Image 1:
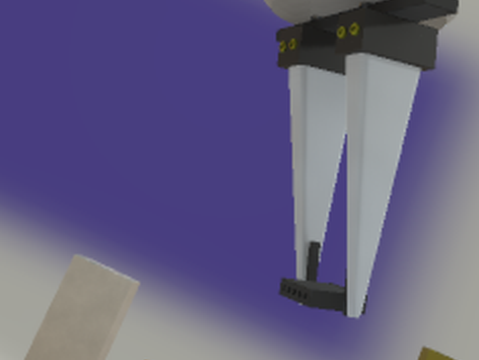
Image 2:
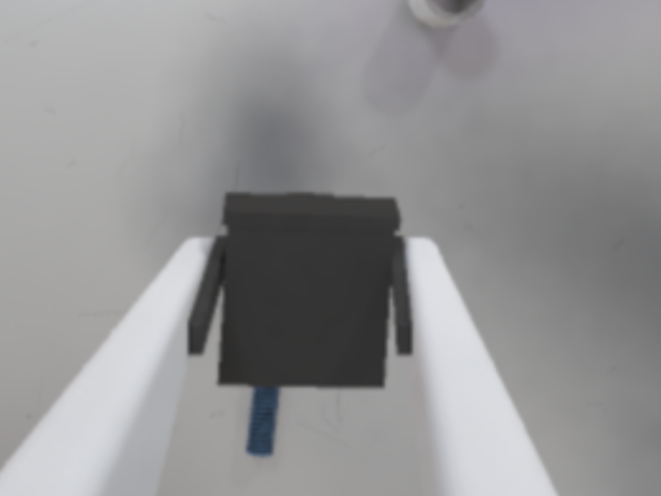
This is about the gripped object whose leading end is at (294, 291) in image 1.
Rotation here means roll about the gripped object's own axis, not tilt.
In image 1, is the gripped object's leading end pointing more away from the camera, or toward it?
toward
